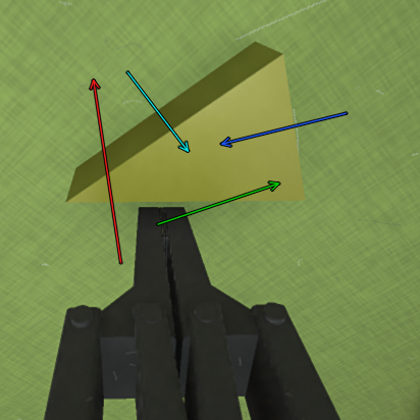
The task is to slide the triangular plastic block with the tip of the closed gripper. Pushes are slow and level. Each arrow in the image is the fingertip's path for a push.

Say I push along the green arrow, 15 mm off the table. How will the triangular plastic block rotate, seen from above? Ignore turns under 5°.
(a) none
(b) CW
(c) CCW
c
